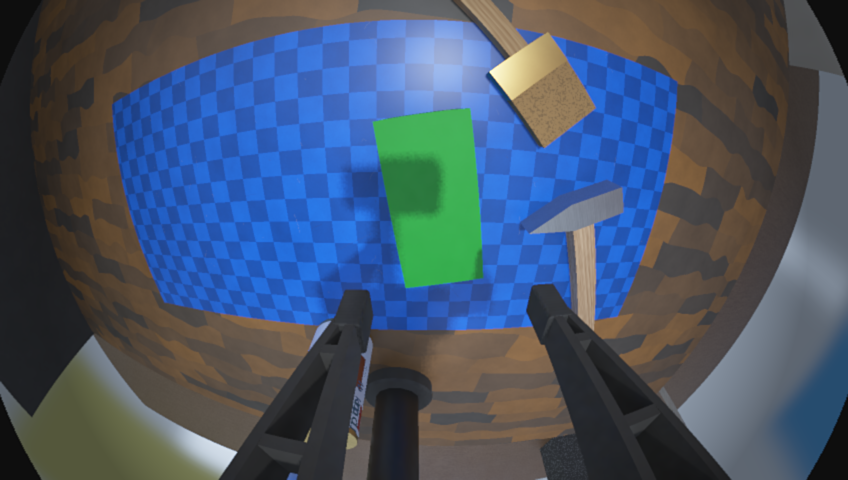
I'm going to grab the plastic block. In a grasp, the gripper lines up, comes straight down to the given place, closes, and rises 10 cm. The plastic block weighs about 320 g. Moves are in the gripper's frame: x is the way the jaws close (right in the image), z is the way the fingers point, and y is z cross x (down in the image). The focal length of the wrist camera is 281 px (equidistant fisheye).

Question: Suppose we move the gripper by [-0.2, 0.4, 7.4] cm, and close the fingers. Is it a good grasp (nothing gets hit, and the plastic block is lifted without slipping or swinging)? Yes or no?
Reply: No

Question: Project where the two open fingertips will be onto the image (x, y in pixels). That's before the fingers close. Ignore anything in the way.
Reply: [387, 229] and [484, 228]

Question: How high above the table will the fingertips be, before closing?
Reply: 6.2 cm

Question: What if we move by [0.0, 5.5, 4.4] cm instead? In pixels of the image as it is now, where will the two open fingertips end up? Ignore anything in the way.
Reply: [393, 326] and [489, 323]

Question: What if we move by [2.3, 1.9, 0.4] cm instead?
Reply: [434, 332] and [564, 322]

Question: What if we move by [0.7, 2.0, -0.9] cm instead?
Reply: [394, 358] and [541, 349]

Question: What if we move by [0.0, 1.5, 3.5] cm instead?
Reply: [385, 283] and [501, 280]
